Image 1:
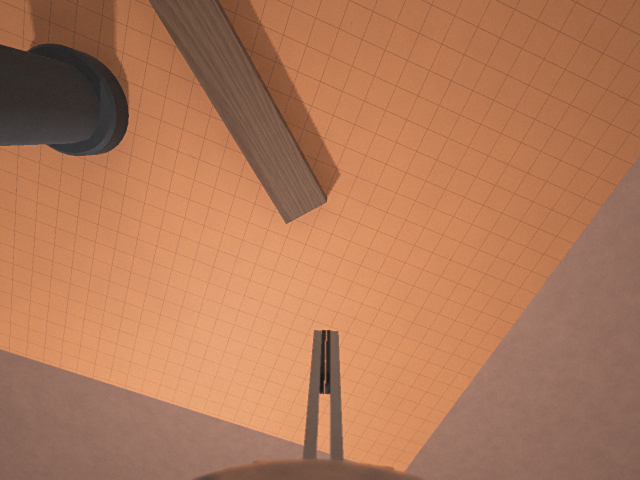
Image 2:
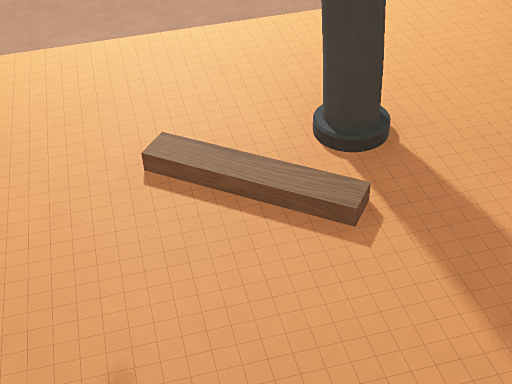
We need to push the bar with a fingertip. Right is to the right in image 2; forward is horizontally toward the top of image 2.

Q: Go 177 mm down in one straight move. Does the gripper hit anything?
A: No
